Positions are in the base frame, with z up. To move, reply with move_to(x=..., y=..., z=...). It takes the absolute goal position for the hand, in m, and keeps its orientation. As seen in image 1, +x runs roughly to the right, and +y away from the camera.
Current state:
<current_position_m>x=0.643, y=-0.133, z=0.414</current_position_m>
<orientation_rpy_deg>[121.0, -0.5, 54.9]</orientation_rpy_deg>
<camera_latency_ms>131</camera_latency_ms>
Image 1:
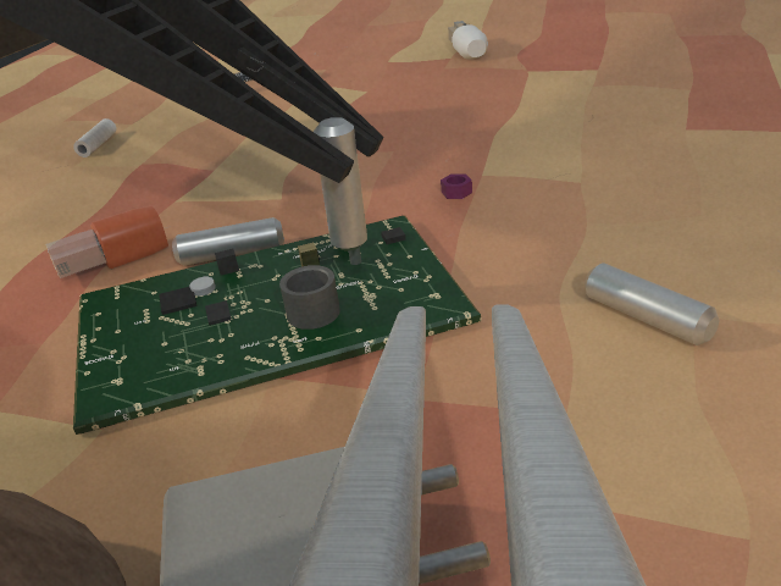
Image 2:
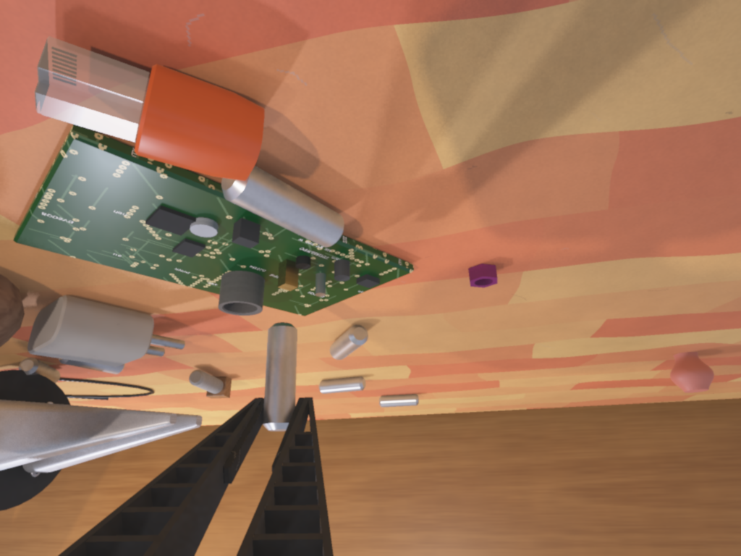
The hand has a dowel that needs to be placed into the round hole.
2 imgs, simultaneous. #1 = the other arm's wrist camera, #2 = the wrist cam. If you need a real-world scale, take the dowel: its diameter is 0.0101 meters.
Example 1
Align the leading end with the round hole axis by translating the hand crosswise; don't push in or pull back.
move_to(x=0.630, y=-0.141, z=0.414)
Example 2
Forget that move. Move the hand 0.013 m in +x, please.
move_to(x=0.656, y=-0.133, z=0.414)
